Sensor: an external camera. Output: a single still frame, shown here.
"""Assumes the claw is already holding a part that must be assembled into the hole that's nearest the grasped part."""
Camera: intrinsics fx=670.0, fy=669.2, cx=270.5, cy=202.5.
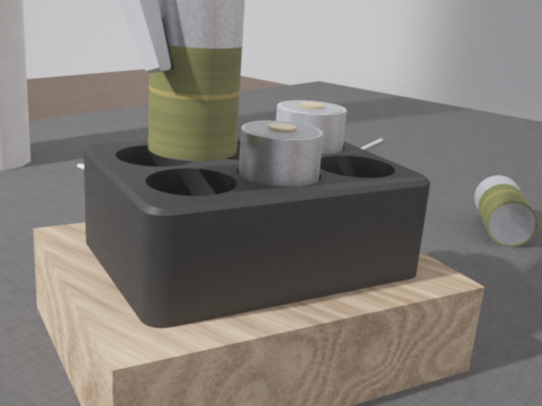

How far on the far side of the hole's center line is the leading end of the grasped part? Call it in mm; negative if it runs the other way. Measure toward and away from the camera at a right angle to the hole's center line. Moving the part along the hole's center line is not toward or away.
0.6
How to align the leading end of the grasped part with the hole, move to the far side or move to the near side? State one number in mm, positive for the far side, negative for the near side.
-0.6
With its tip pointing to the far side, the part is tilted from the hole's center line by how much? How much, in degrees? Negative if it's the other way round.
0
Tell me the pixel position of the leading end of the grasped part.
[192, 149]
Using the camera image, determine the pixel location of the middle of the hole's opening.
[191, 181]
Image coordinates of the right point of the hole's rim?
[237, 182]
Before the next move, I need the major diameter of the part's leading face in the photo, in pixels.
88
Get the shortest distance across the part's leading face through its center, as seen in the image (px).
23
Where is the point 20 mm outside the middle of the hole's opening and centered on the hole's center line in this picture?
[193, 130]
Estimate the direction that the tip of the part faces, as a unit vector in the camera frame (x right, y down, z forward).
[-0.07, 0.94, 0.33]
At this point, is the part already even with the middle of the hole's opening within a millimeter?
No
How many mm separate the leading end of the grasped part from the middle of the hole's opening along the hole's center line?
12.3 mm
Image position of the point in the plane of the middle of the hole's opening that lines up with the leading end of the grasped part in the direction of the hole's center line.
[191, 180]
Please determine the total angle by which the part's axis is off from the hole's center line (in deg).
0
